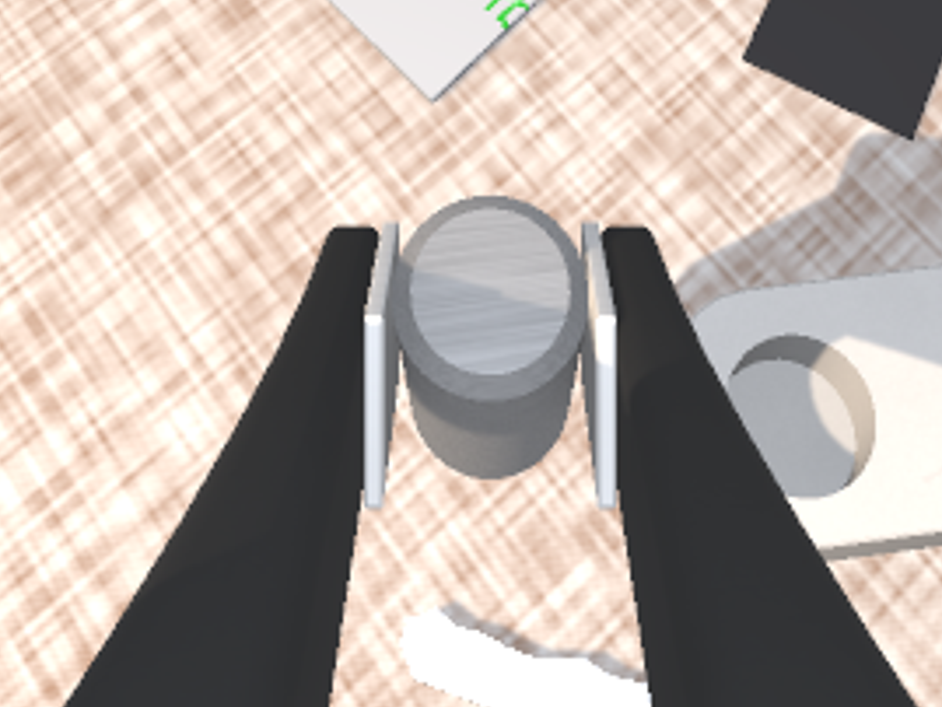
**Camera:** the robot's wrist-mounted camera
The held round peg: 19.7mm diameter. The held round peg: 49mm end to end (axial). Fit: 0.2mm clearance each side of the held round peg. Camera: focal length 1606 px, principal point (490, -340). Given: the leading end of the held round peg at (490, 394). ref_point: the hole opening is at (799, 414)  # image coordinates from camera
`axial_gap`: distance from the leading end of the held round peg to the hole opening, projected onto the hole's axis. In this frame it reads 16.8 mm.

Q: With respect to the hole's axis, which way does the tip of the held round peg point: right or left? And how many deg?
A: 0°

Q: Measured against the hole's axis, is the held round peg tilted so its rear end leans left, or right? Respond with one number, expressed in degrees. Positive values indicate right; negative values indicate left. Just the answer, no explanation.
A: 0

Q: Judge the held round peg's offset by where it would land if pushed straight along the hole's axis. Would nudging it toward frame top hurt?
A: No

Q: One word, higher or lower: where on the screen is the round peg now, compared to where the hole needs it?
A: lower

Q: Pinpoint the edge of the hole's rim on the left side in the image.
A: (724, 414)

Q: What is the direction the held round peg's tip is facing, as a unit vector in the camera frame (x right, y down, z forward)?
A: [0.00, 0.58, 0.81]

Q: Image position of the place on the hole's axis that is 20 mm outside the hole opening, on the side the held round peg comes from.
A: (825, 381)

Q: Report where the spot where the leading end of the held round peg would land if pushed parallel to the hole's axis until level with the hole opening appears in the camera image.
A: (490, 420)

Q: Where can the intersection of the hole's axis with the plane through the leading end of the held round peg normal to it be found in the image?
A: (821, 387)

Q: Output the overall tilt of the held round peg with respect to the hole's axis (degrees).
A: 0°
